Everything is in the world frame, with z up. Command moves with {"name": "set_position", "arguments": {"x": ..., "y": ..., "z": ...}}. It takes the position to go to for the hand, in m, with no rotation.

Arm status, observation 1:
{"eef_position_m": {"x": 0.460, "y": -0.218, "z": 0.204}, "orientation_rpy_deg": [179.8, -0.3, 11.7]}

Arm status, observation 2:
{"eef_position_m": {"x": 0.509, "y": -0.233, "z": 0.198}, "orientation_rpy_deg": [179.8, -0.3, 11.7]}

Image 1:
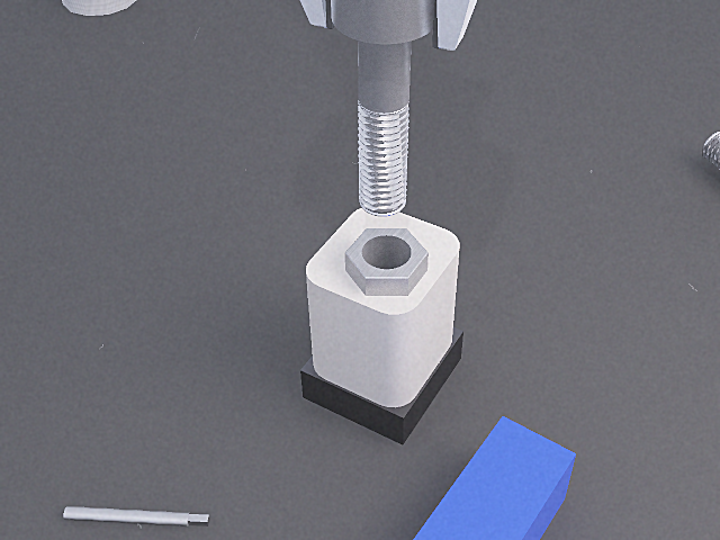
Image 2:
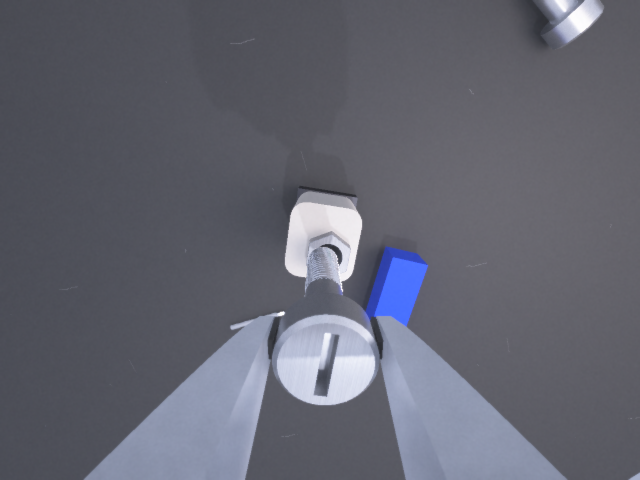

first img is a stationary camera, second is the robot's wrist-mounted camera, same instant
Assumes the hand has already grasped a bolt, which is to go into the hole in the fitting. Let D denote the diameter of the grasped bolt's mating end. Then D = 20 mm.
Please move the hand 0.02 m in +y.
{"name": "set_position", "arguments": {"x": 0.509, "y": -0.213, "z": 0.198}}

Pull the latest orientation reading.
[179.8, -0.3, 11.7]

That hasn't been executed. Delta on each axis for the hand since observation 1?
{"x": 0.049, "y": -0.015, "z": -0.006}
